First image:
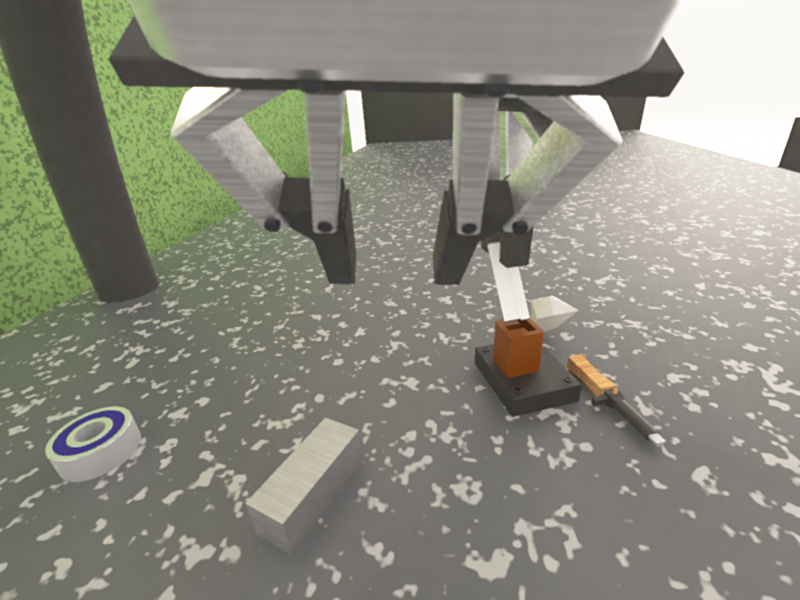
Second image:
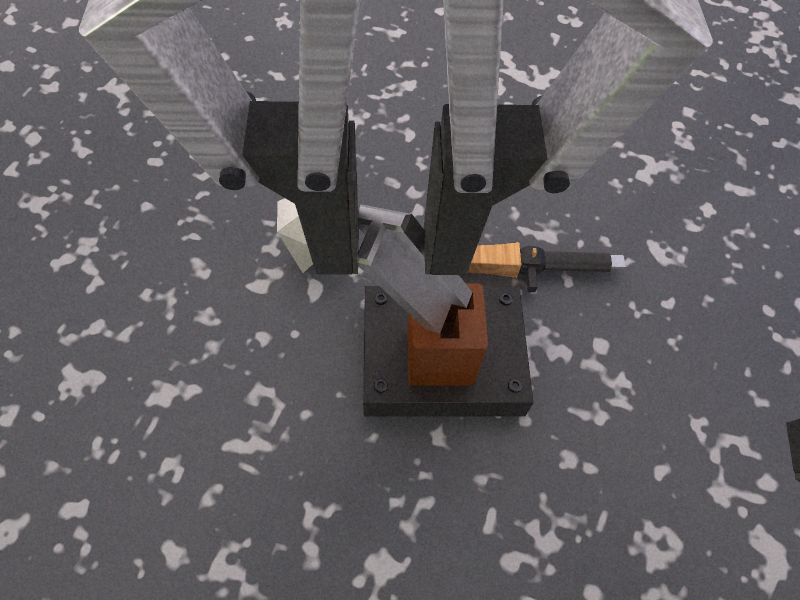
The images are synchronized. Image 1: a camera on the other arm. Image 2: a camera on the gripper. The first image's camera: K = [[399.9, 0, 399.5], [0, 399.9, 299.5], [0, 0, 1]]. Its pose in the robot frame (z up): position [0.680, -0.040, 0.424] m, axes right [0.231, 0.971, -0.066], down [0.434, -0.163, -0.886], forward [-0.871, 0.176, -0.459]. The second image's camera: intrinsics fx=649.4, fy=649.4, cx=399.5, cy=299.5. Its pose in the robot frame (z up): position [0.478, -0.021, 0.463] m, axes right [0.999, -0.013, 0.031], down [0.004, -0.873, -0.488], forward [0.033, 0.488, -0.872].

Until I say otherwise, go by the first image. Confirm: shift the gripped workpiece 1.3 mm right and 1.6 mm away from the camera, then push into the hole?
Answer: No. That move goes the wrong way. Tilt the gripped workpiece's top 16° right and 19° toward the camera, pivoting on its tip. Roll it 25° counterclockwise, as seen from its top. Move the gripped workpiece 1.3 mm right and 1.6 mm toward the camera. Then push it straight in.
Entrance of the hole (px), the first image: [518, 325]
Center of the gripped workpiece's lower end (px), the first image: [517, 319]
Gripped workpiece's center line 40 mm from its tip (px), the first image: [502, 253]
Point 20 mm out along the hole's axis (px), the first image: [521, 295]
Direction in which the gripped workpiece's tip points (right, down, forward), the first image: [0.24, 0.97, 0.07]
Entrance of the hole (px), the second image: [448, 315]
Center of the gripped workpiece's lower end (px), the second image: [442, 310]
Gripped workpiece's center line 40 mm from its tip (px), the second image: [385, 248]
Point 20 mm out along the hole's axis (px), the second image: [456, 279]
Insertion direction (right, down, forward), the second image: [-0.03, 0.49, 0.87]
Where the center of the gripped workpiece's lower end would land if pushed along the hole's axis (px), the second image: [441, 315]
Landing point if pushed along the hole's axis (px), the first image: [516, 324]
